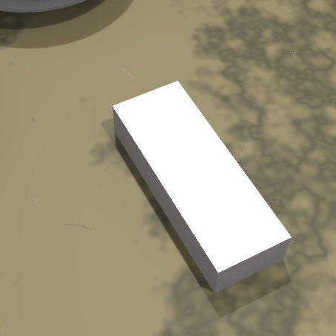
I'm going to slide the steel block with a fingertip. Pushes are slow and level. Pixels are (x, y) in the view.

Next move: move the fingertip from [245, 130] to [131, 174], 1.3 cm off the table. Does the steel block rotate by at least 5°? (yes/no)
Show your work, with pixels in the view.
In the view, it goes mostly left.
The center of mass is at [194, 179].
The push's line passes above the center of mass.
Pushing left, above the center of mass, turns it counterclockwise.
Answer: yes
